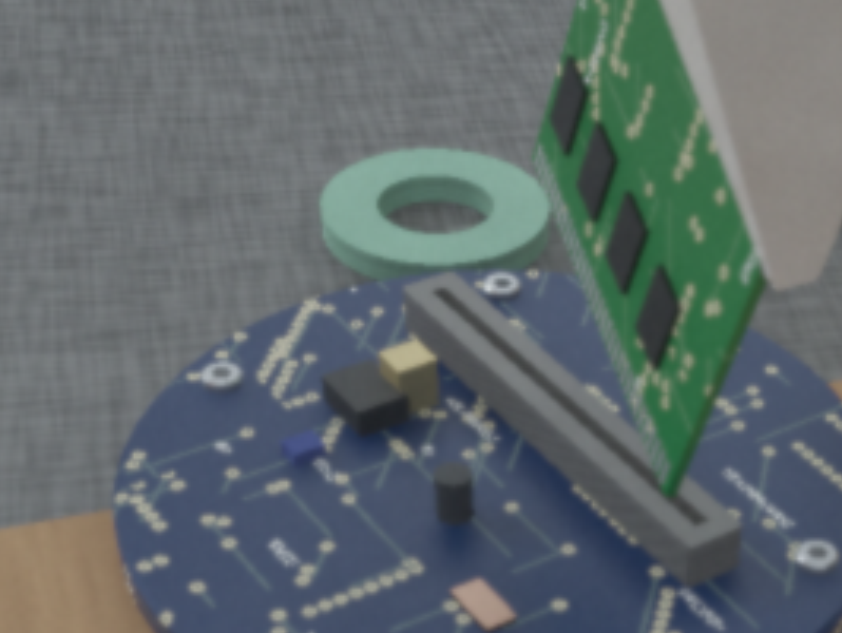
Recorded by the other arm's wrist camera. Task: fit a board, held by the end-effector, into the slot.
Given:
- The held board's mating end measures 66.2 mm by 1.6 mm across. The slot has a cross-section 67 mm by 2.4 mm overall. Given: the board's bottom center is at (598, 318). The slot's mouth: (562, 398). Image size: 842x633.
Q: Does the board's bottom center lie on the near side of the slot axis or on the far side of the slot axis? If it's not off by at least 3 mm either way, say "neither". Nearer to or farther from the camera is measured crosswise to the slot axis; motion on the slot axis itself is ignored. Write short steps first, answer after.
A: Bottom at (598, 318), slot at (562, 398)
Gap along the axis ≈ 16.1 mm
Pushed straight in, it lands at (597, 416)
Its miss has a component of 16.6 px to the near side
Scale that way ≈ 4.12 px/mm
Offset = 16.6 / 4.12 = 4.0 mm
So: Near side
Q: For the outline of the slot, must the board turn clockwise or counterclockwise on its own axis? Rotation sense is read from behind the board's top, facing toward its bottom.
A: Counterclockwise
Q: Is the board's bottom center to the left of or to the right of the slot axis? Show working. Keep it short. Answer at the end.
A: Bottom at (598, 318), slot at (562, 398)
Gap along the axis ≈ 16.1 mm
Pushed straight in, it lands at (597, 416)
Its miss has a component of 35.6 px right
Scale that way ≈ 7.09 px/mm
Offset = 35.6 / 7.09 = 5.0 mm
So: Right
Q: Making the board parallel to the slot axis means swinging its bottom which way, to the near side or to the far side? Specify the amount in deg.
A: 7° to the near side
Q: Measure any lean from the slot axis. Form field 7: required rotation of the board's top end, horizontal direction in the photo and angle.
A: Left, 14°
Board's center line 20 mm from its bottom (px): (640, 198)
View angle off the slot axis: 55°
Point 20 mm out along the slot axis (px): (561, 275)
